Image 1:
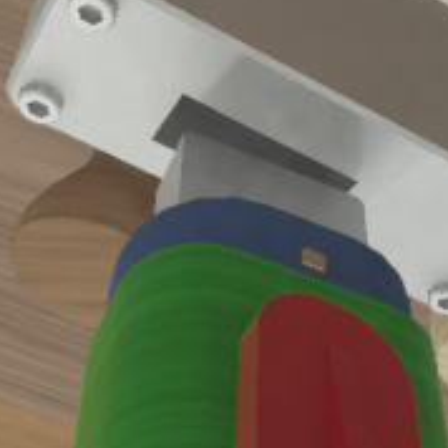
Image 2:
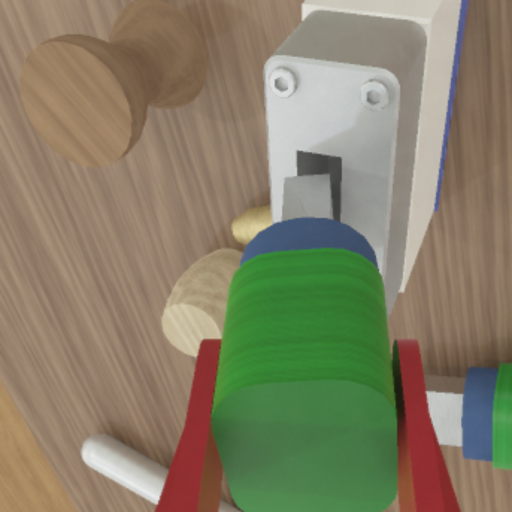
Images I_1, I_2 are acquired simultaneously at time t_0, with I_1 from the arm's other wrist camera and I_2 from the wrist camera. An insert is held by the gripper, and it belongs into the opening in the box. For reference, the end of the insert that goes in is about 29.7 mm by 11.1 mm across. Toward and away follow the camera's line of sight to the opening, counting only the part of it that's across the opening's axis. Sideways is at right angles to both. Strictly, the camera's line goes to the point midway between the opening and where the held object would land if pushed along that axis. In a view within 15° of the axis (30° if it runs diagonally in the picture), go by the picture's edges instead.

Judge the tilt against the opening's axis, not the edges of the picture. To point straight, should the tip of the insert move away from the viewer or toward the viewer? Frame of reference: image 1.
toward
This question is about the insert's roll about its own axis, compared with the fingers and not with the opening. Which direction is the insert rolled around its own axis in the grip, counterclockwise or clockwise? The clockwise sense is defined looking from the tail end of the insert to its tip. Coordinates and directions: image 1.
Counterclockwise
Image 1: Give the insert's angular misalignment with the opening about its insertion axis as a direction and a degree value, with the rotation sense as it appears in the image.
anticlockwise 4.9 deg
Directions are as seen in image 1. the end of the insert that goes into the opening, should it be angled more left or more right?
right
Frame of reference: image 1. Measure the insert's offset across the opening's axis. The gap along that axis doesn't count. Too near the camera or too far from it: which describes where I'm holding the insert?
Too far from it.
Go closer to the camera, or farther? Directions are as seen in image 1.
Closer.
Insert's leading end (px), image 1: [260, 191]
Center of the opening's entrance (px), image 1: [254, 160]
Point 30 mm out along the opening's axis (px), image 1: [222, 318]
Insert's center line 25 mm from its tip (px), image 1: [260, 294]
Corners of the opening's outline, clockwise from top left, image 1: [182, 93], [358, 181], [319, 221], [150, 139]
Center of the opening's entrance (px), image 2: [319, 206]
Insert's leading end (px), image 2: [312, 223]
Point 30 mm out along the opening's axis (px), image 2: [280, 274]
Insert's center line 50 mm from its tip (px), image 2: [310, 359]
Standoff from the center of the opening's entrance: 5 mm
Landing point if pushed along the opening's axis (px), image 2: [318, 213]
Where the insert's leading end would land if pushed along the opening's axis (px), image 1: [265, 167]
